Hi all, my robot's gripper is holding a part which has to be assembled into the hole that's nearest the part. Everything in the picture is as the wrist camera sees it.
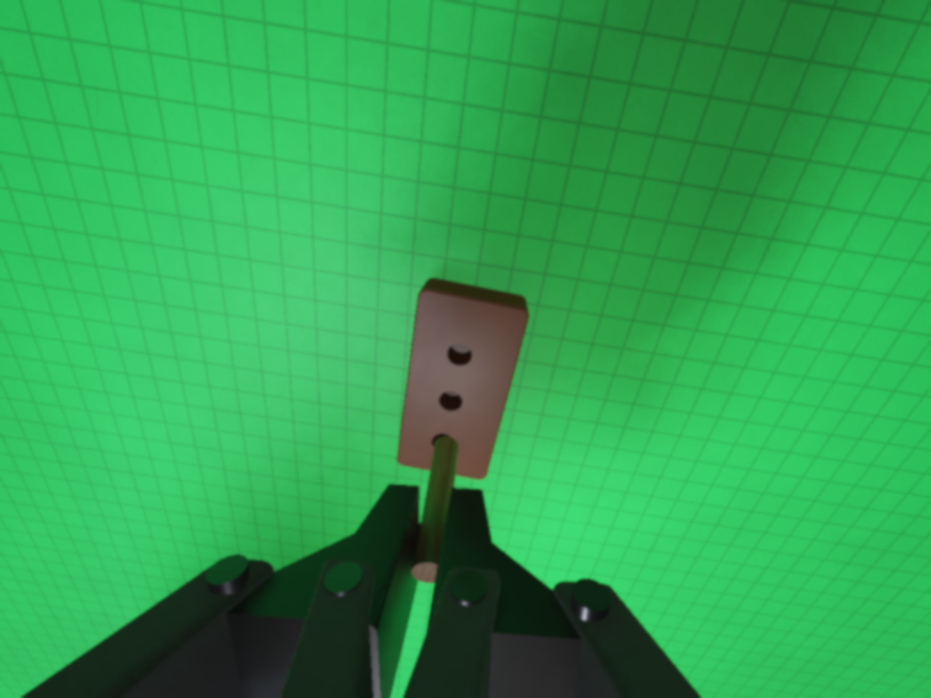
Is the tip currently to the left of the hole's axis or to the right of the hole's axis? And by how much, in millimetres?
1.3 mm right

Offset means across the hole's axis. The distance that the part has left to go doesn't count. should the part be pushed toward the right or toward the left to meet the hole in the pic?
toward the left

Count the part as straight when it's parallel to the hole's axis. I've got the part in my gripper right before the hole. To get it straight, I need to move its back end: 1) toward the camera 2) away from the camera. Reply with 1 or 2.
1

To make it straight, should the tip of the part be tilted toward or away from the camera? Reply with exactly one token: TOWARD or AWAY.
AWAY

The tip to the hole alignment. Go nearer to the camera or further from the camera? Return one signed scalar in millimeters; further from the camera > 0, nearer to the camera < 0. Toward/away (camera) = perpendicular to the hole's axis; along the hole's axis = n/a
-2.1

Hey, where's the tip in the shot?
(446, 445)

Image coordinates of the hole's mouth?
(450, 401)

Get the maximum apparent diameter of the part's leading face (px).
24

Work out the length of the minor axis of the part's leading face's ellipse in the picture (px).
18

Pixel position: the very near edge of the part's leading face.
(448, 436)

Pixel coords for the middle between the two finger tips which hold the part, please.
(435, 531)

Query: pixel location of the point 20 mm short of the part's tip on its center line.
(436, 516)

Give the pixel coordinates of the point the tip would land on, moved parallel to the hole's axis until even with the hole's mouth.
(453, 408)
